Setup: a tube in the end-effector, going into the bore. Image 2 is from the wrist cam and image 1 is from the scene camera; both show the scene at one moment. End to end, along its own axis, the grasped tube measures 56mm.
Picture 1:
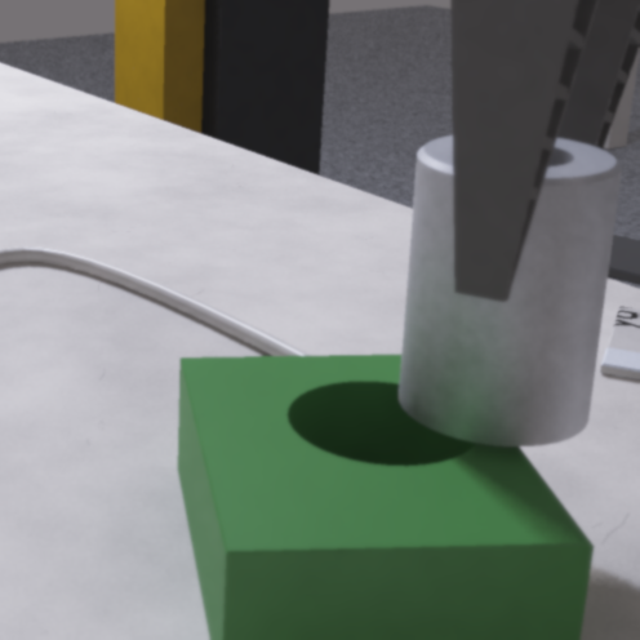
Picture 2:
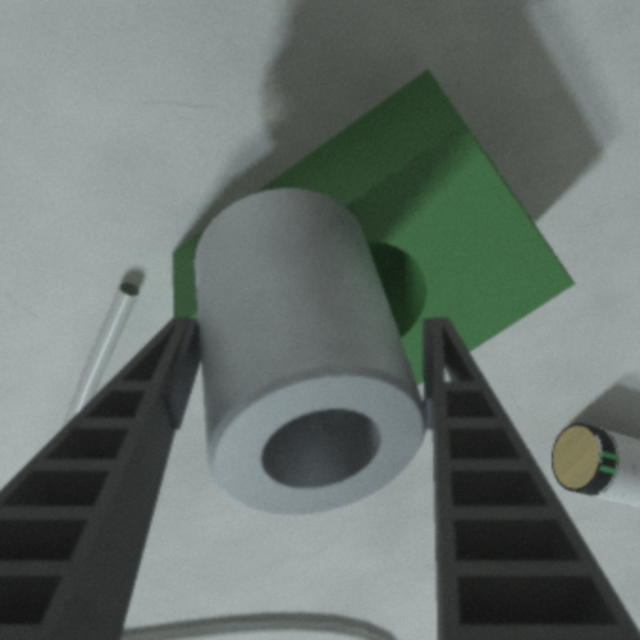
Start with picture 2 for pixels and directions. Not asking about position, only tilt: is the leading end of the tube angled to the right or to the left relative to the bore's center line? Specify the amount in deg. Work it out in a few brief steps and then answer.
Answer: Leading end at x=282, y=259
50 mm back along its center line: x=317, y=424
If it were straight, that would be at x=316, y=423
The difference has a component of 0.0 px to the left
At about 5.51 px/mm, that's 0.0 / 5.51 = 0.0 mm
Its tail end leans asin(0.0 / 50) = 0° that way
Answer: 0 degrees

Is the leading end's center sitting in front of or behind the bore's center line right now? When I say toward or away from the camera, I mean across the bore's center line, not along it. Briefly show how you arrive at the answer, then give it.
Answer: Picture 2: leading end at x=282, y=259, bore at x=351, y=304
Picture 1: leading end at x=491, y=404, bore at x=382, y=420
Let g be the gap along the axis, d the offset away from picture 2's camera, and s the offset to the right in picture 2
s ≈ -13.5 mm
In picture 2 it looks -14.7 mm out along the axis: 0.68 g + 0.74 d + 0.04 s = -14.7
In picture 1 it looks 22.9 mm across the axis (right is positive): -0.99 d - 0.16 s = 22.9
Solving: g = 2.0 mm, d = -20.9 mm
Answer: In front

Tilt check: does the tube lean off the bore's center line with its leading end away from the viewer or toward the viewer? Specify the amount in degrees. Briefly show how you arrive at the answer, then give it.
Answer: If it were straight, the tube would be seen about 38° from end-on
It's seen about 38° from end-on
Its tail end leans 38 - 38 = 0°
Answer: 0 degrees

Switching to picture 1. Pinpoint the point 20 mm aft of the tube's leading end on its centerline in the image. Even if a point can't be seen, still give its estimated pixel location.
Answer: x=500, y=318

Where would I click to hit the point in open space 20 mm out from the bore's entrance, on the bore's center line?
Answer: x=389, y=334

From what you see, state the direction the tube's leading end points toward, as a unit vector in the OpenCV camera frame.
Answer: [0.00, 0.95, 0.32]

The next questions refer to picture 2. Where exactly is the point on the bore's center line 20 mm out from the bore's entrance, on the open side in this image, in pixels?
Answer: x=368, y=359

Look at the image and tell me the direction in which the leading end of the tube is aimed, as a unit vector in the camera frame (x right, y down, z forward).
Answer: [-0.26, -0.58, 0.77]

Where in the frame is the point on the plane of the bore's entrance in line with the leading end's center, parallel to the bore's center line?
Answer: x=281, y=254

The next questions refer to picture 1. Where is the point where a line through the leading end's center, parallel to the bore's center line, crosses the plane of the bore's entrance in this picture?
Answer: x=491, y=411

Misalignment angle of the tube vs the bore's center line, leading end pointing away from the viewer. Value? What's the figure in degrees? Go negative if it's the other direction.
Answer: 0

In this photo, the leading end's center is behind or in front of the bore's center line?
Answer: Behind

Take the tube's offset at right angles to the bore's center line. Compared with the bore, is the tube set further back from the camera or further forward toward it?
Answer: Further back
